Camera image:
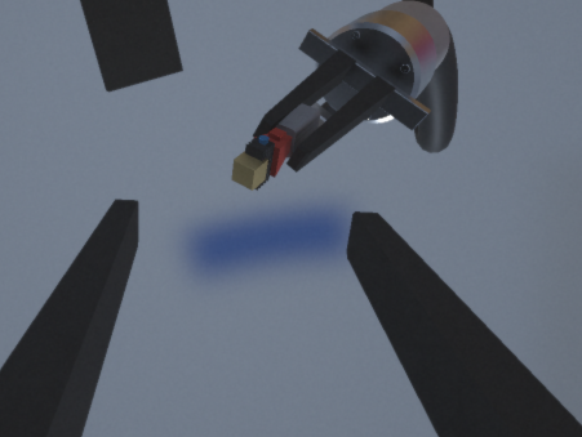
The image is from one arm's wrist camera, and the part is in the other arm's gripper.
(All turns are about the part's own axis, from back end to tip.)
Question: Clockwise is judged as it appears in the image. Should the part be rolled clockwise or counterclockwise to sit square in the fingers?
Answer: clockwise
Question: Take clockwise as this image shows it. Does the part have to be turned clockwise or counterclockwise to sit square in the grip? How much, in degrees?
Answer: 19° clockwise
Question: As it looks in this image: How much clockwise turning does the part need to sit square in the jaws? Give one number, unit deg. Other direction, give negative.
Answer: 19
